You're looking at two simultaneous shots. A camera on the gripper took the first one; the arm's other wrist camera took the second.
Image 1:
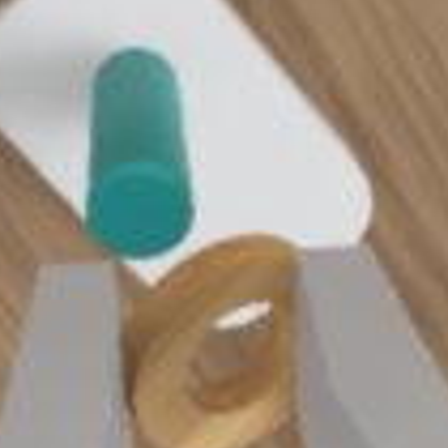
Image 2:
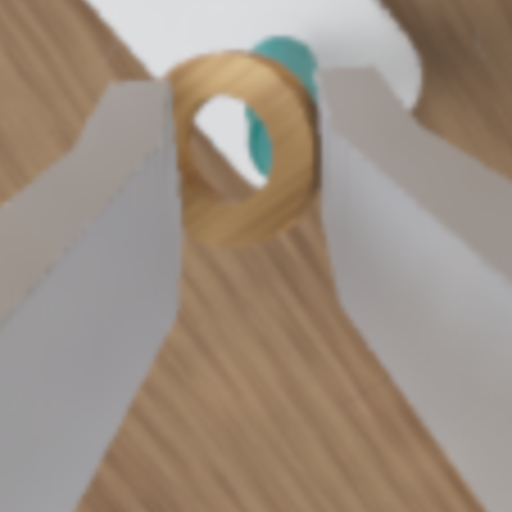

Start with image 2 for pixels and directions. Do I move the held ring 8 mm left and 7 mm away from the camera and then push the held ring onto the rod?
No. That move goes the wrong way. Tilt the held ring's back end 25° right and 12° away from the camera, pivoting on its leading end. Shift the held ring 8 mm right and 7 mm away from the camera. Then slide it straight on.
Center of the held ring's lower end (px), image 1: (218, 332)
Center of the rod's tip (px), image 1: (140, 215)
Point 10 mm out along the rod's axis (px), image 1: (141, 252)
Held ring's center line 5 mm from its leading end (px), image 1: (241, 358)
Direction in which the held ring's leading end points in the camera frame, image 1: [-0.46, -0.48, 0.75]
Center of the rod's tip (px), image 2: (293, 147)
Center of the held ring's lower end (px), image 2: (238, 145)
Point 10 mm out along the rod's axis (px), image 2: (296, 168)
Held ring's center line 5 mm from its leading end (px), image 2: (222, 150)
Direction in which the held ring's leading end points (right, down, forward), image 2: [0.41, -0.18, 0.89]
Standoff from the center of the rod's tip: 18 mm
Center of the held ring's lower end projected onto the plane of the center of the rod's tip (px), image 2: (237, 109)
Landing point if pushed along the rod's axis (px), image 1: (208, 258)
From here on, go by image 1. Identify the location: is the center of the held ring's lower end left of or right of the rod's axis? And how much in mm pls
Right, 8 mm
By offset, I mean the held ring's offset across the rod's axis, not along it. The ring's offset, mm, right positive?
8 mm
